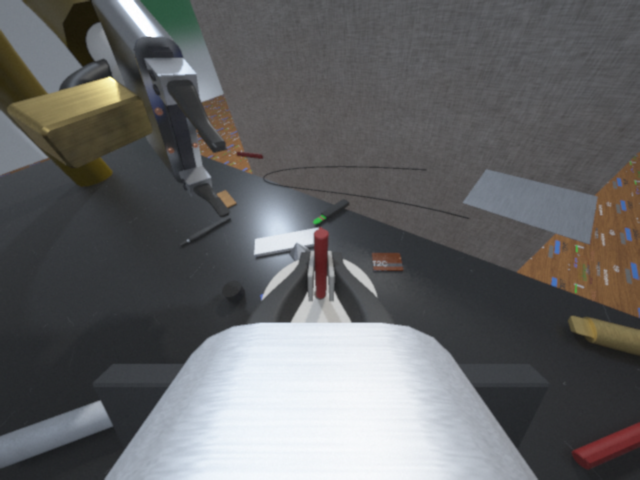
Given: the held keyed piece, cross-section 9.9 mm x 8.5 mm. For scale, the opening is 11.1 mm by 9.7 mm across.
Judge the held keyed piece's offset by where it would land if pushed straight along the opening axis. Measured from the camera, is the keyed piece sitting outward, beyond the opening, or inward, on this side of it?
Inward
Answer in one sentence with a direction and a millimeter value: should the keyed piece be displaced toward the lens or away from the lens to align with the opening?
It should be displaced 2 mm away from the lens.
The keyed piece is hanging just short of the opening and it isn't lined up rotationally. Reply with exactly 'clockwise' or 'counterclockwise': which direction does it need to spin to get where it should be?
counterclockwise
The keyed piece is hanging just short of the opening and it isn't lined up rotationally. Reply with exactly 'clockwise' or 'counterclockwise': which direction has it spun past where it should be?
clockwise
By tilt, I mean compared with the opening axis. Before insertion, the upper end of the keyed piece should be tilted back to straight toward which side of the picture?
Left
